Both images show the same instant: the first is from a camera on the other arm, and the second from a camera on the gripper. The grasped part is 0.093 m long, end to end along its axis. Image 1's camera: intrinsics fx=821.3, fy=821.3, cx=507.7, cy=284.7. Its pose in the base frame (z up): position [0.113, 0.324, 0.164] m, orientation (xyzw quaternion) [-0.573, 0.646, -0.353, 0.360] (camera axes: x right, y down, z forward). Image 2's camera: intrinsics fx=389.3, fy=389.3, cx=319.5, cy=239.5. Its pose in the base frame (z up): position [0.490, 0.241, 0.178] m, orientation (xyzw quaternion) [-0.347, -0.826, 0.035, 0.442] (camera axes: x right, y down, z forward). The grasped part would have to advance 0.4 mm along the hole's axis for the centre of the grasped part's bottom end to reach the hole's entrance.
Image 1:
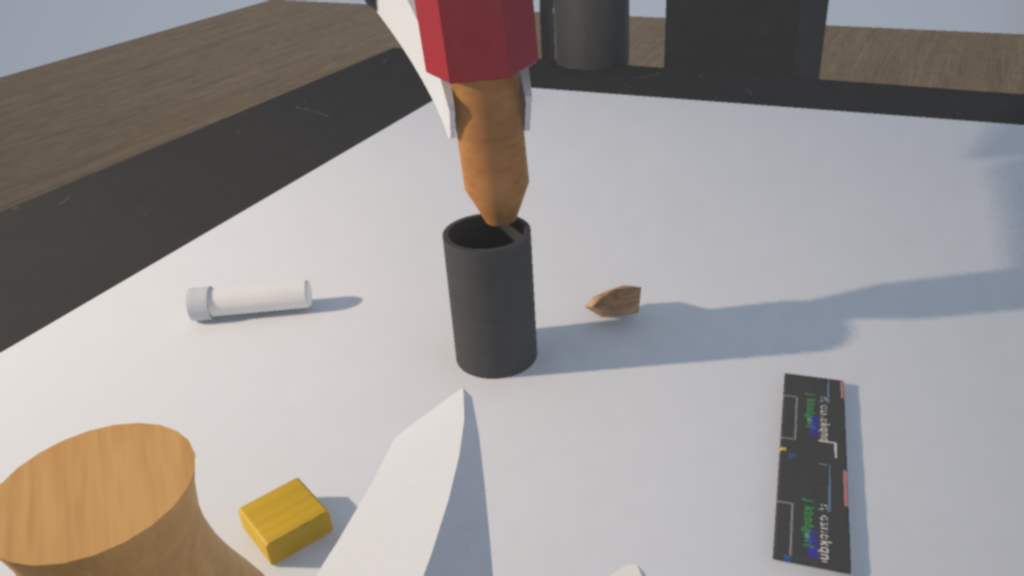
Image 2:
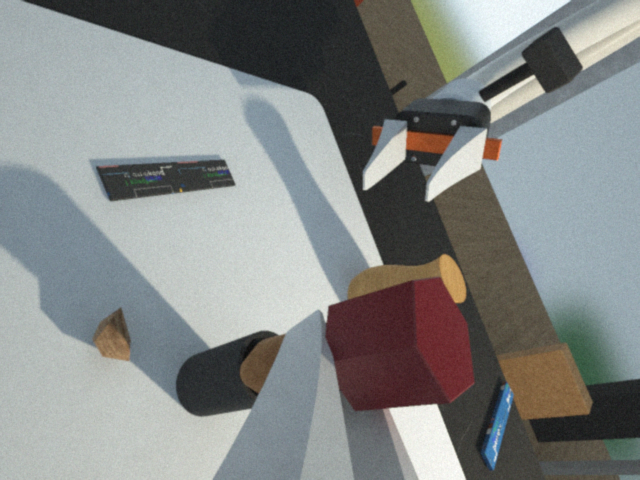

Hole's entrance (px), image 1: (486, 231)
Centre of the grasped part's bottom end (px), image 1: (501, 219)
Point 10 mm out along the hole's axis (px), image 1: (484, 207)
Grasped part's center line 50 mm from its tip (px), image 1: (485, 93)
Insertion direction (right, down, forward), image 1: [0.06, 0.87, 0.49]
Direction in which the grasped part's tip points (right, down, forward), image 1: [0.11, 0.86, 0.50]
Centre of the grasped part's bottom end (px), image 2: (250, 372)
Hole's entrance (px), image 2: (268, 366)
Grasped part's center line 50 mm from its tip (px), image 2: (336, 355)
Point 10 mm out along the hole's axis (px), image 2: (282, 362)
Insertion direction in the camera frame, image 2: [-0.71, 0.36, 0.61]
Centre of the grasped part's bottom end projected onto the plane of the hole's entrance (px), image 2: (250, 372)
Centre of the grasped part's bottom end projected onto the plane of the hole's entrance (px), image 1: (501, 220)

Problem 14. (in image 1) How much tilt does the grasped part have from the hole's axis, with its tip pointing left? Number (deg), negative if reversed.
-3

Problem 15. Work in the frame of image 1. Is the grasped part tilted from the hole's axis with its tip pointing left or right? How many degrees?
Right, 3°

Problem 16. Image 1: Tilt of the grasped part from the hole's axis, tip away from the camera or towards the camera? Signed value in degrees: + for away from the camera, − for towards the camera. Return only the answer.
0

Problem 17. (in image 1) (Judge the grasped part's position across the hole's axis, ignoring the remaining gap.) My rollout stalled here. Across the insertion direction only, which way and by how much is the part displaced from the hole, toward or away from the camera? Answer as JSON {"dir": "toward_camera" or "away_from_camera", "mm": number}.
{"dir": "away_from_camera", "mm": 9.0}

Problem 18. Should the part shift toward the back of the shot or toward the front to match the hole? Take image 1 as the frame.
Toward the front

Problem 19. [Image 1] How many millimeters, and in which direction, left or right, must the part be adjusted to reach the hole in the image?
6.0 mm, left
